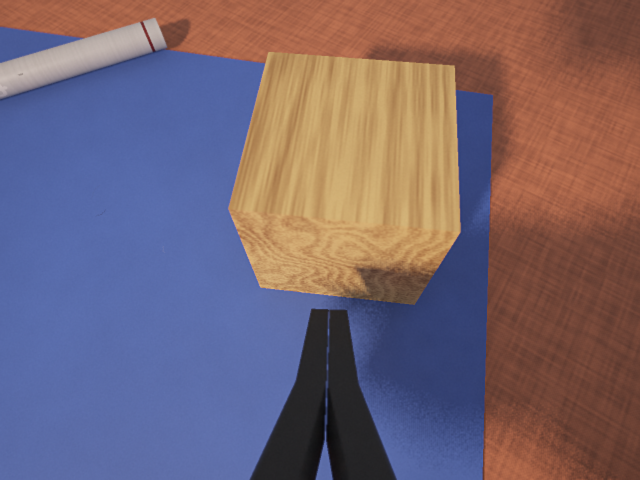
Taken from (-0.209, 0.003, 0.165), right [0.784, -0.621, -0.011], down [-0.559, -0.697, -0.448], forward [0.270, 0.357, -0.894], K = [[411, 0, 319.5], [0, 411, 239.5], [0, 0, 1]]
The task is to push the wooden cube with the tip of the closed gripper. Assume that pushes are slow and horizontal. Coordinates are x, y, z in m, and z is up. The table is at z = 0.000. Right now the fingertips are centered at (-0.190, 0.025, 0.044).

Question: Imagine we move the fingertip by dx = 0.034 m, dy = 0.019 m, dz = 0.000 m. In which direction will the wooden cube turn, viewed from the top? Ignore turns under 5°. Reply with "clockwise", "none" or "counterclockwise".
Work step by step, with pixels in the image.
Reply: The push goes from (328, 336) to (372, 229).
In the image, it goes mostly up.
The center of mass is at (347, 188). Projected to the push's height, it's at (348, 170).
The push's line passes right of the center of mass.
Pushing up, right of the center of mass, turns it counterclockwise.
Answer: counterclockwise

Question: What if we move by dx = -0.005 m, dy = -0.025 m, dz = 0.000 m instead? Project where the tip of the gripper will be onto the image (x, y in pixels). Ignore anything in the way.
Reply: (372, 423)

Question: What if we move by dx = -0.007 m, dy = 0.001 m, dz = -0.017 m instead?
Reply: (308, 359)
